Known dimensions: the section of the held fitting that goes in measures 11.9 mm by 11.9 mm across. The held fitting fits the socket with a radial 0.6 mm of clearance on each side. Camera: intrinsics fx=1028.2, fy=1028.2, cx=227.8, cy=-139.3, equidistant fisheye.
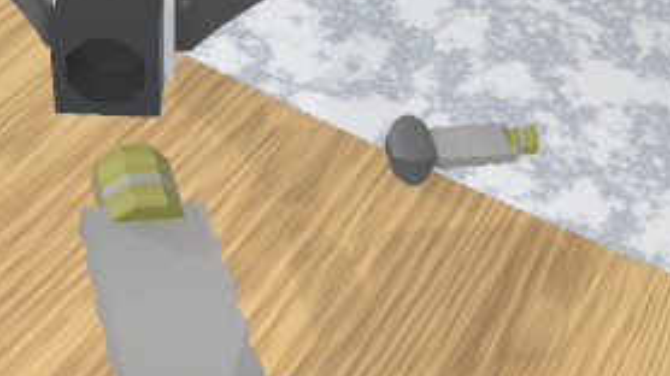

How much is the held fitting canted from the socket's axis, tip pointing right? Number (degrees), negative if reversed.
-17
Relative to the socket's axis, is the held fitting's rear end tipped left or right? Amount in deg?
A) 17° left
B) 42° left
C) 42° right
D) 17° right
D
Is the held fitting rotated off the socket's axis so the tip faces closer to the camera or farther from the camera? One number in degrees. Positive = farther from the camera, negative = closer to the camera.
-6
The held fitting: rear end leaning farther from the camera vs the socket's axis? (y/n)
Yes
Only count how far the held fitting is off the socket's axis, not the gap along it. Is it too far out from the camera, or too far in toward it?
Too far out from the camera, 9.0 mm.
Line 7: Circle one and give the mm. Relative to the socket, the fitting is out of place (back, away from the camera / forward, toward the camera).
Back, away from the camera, 9.0 mm
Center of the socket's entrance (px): (105, 72)
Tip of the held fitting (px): (128, 168)
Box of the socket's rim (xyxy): [65, 38, 145, 104]
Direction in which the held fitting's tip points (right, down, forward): [-0.26, -0.50, 0.82]
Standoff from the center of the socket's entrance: 1.26 cm
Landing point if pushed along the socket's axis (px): (135, 121)
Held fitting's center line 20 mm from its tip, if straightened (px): (116, 255)
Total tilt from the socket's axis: 18°
